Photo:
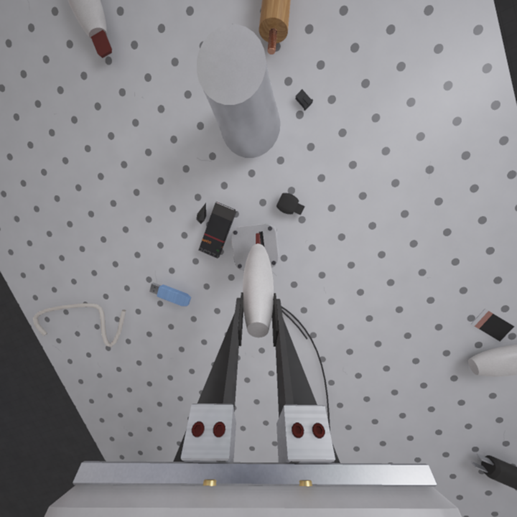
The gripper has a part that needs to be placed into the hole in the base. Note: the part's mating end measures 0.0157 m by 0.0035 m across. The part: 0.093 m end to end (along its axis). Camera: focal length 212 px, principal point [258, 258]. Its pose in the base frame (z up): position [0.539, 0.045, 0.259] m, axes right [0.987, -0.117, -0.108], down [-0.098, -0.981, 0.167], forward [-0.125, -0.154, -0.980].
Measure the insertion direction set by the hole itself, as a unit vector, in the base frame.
[0.00, 0.00, -1.00]

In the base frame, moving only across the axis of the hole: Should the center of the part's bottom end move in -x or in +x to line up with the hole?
+x

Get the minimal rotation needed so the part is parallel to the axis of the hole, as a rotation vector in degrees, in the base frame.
[-33, -1, 0]
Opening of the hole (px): [261, 239]

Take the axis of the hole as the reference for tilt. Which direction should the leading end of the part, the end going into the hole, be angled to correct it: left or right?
right

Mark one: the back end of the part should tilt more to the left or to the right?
left

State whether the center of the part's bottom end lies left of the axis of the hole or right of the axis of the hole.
Left

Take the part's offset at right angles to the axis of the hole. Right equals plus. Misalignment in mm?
-1.9 mm

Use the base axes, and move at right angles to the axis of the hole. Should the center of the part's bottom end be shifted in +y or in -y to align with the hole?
-y
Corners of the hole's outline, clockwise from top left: [258, 231], [262, 231], [264, 247], [260, 247]
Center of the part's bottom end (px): [258, 238]
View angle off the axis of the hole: 7°
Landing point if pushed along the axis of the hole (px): [259, 237]

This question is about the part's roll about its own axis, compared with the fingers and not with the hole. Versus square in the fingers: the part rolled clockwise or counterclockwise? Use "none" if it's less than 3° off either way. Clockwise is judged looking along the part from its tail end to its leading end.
Counterclockwise

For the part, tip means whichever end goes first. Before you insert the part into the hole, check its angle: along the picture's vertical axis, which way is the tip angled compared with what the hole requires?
Up

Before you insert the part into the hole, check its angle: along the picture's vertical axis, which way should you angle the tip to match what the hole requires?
Down
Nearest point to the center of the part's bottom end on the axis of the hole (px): [260, 240]
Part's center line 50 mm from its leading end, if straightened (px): [250, 243]

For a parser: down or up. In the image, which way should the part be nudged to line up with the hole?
down

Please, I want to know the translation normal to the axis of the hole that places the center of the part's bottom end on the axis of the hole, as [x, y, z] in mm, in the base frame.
[1.7, -2.3, 0.0]
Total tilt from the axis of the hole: 33°
